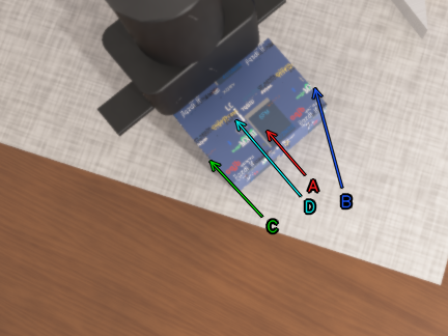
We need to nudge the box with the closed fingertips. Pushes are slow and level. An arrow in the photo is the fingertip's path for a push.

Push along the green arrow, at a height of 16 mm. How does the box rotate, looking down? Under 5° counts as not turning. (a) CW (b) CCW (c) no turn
a
